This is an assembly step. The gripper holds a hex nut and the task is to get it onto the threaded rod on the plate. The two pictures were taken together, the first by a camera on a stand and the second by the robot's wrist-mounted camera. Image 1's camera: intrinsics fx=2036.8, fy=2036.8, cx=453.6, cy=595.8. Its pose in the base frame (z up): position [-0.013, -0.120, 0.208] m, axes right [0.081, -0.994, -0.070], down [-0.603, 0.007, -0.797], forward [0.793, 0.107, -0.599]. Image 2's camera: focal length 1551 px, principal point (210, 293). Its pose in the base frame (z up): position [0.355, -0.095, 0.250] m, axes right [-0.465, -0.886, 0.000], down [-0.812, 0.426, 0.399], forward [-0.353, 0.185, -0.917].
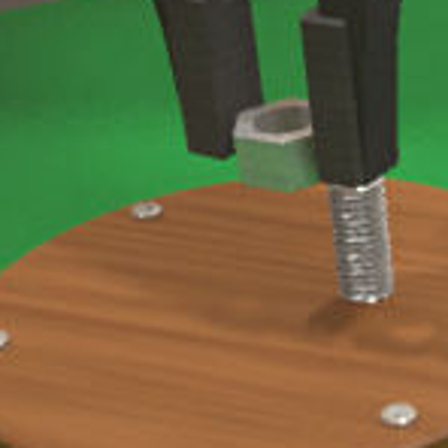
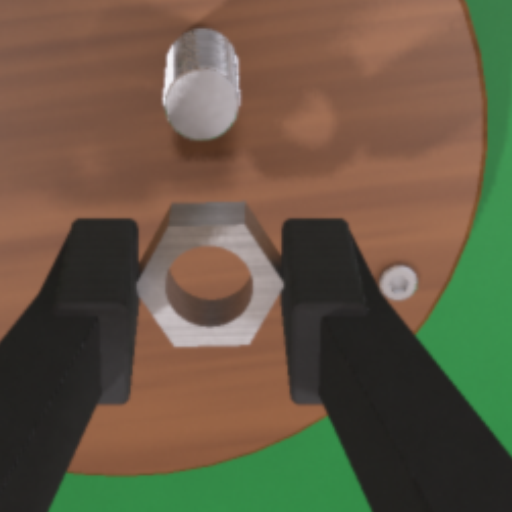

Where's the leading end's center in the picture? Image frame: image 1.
(293, 169)
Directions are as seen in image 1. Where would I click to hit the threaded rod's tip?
(354, 177)
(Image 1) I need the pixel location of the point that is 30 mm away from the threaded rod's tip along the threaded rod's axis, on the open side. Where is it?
(336, 6)
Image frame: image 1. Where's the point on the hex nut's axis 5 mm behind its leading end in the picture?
(288, 140)
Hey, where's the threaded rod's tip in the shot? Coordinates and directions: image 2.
(201, 105)
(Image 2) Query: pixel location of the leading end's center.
(211, 260)
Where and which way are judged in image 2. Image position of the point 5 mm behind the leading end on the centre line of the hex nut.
(209, 275)
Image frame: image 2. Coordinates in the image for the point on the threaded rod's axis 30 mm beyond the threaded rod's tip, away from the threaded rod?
(200, 183)
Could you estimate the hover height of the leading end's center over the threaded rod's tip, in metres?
0.0094
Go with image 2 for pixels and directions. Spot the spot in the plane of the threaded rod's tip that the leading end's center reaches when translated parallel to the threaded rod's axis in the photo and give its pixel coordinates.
(211, 233)
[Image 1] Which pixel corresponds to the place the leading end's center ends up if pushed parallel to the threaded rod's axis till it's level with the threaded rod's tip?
(299, 222)
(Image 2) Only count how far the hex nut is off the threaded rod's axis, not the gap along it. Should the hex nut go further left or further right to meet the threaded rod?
left
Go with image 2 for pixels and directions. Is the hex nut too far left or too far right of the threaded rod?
right
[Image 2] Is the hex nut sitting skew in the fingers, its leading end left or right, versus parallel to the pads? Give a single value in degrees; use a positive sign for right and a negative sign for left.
+1.7
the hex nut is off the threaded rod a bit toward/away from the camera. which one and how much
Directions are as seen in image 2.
away, 17.7 mm
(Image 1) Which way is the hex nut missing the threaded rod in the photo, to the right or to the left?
It's missing it to the left.
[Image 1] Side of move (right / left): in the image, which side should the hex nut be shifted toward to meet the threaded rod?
Right
